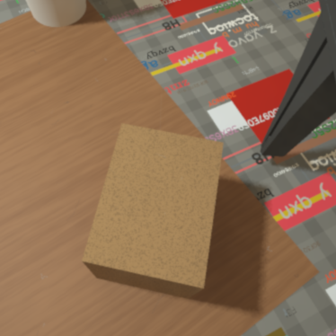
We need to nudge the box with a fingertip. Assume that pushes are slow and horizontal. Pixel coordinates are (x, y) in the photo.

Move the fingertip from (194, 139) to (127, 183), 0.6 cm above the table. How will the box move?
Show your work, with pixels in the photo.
In the photo, it goes mostly left.
The center of mass is at (156, 214). Projected to the push's height, it's at (154, 225).
The push's line passes above the center of mass.
Pushing left, above the center of mass, turns it counterclockwise.
Answer: It slides, and turns counterclockwise by about 25° (seen from above).
